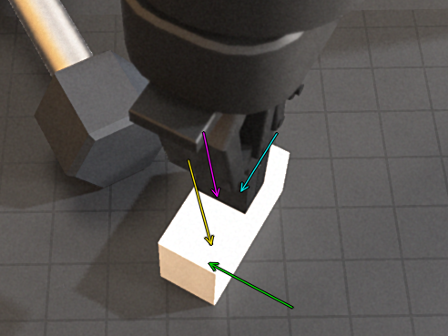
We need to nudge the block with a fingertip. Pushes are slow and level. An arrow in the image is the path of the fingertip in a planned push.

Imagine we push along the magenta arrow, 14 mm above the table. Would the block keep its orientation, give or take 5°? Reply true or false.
false
